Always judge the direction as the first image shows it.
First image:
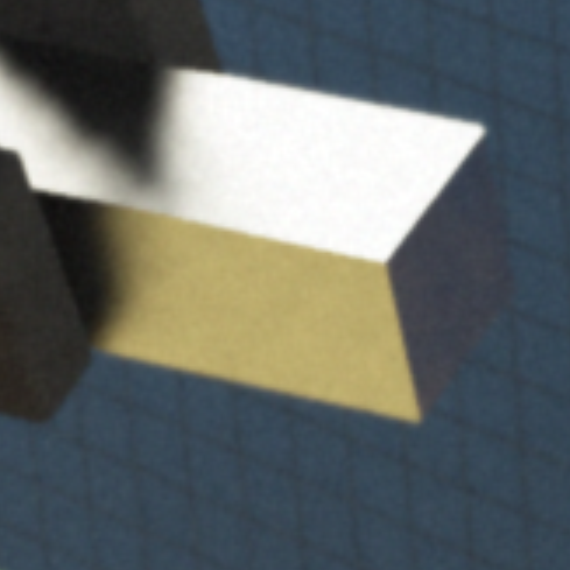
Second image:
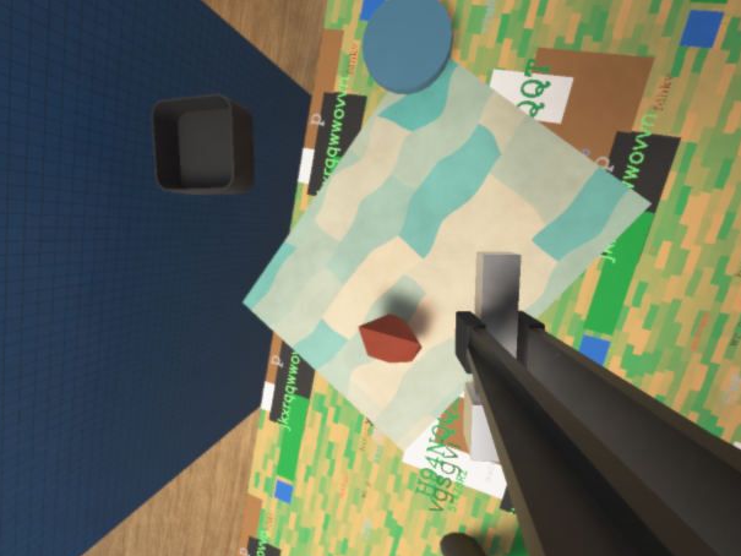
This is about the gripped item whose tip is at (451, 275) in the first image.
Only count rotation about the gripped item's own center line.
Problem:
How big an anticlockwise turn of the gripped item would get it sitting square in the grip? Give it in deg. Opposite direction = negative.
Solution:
5
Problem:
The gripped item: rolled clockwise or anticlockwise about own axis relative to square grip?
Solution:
Clockwise
